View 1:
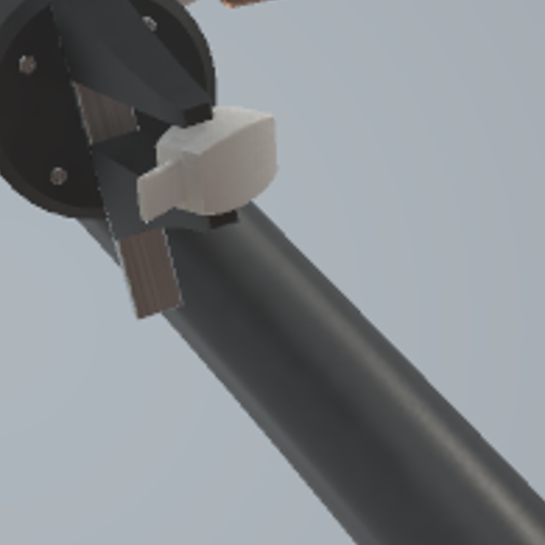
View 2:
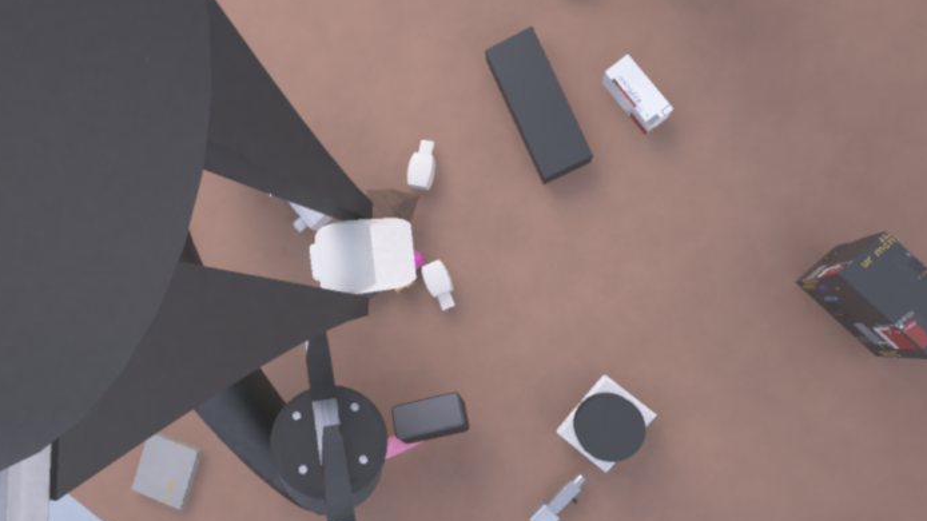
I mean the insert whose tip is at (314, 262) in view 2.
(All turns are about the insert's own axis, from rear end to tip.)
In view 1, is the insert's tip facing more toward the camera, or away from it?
toward

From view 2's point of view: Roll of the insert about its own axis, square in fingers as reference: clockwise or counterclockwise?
counterclockwise

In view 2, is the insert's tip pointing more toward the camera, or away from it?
away

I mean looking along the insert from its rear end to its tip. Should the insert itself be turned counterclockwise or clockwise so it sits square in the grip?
clockwise
